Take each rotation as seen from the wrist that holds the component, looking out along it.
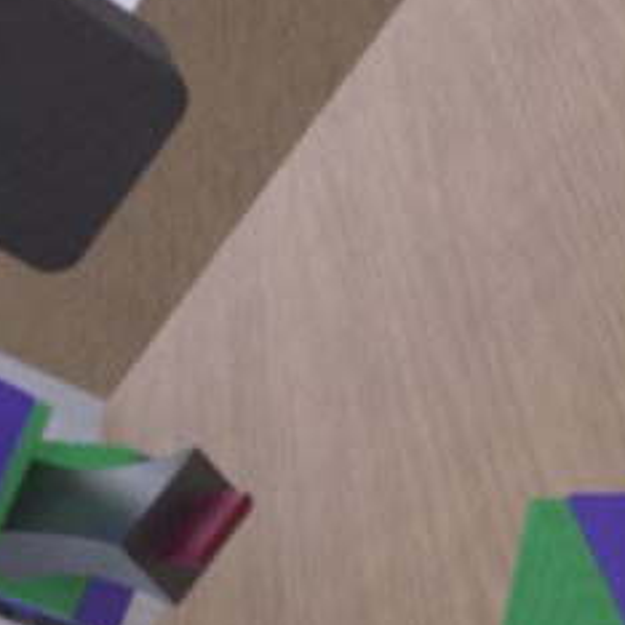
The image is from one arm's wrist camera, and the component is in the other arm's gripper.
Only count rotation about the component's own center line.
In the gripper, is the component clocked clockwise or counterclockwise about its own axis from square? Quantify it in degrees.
Counterclockwise, 19.0°
